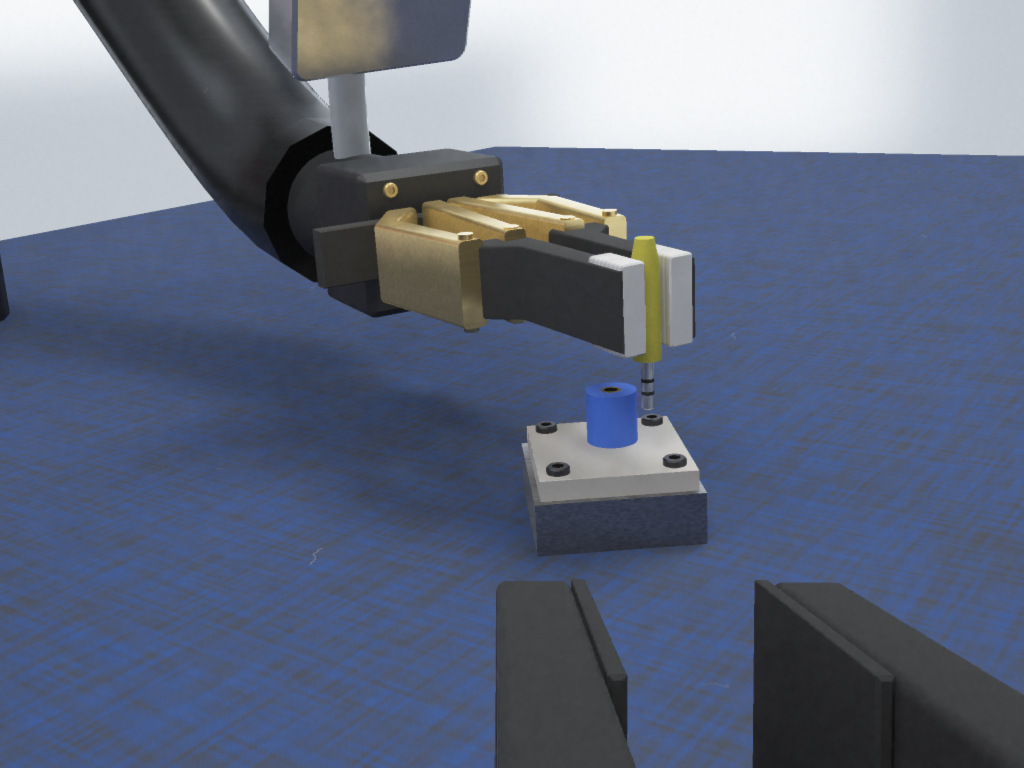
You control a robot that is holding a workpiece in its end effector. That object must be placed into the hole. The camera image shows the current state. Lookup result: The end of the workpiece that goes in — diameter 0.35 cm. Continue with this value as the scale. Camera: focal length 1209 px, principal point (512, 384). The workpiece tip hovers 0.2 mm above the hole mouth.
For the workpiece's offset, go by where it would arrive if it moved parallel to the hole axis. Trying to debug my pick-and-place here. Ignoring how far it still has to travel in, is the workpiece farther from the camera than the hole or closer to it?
Closer

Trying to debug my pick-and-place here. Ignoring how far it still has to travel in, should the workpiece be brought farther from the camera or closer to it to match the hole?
Farther

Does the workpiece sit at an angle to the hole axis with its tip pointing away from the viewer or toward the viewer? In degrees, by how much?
away, 1°

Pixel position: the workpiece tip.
(648, 408)

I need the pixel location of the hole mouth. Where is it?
(610, 389)

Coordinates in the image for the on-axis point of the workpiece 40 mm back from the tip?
(644, 261)

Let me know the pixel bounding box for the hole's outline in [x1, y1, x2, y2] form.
[603, 387, 617, 391]

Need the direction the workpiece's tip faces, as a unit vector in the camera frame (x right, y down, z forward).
[0.06, 0.95, 0.31]

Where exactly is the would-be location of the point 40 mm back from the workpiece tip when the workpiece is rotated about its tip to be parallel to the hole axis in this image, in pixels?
(644, 261)

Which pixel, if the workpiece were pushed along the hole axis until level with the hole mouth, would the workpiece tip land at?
(648, 409)
